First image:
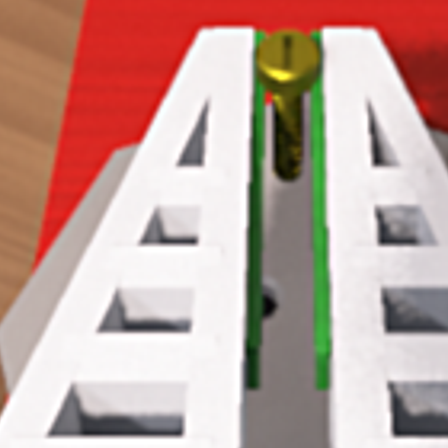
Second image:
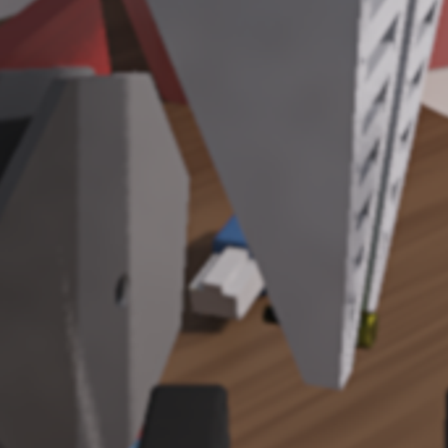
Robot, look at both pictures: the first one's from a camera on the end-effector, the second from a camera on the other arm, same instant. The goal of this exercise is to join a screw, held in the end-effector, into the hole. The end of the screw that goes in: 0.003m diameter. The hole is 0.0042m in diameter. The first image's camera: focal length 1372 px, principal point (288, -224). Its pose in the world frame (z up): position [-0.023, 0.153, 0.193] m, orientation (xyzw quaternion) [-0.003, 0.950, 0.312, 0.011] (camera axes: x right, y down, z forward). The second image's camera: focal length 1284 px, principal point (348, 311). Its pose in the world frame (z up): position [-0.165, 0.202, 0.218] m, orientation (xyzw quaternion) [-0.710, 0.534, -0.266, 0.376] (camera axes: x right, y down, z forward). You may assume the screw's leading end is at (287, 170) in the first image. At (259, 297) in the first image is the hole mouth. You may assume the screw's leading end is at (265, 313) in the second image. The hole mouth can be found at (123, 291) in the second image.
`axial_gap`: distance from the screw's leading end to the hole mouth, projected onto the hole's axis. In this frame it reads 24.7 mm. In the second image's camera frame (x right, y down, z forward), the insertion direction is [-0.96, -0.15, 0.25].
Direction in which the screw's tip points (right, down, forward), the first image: [0.00, 0.81, 0.59]
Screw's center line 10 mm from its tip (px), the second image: (330, 323)
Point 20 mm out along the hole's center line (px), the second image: (244, 310)
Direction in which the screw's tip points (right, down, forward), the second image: [-0.96, -0.15, 0.25]
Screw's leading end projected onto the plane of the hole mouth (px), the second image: (112, 289)
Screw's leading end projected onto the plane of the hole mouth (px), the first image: (287, 318)

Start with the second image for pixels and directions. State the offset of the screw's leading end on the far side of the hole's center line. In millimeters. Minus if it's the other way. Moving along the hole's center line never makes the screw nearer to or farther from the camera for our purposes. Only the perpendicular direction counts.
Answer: -3.9

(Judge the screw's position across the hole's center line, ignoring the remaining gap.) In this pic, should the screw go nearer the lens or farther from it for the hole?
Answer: Farther

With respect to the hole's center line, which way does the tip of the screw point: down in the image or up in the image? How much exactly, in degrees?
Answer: 0°

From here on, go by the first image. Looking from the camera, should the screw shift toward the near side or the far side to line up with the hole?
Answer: Far side

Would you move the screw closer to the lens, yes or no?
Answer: No
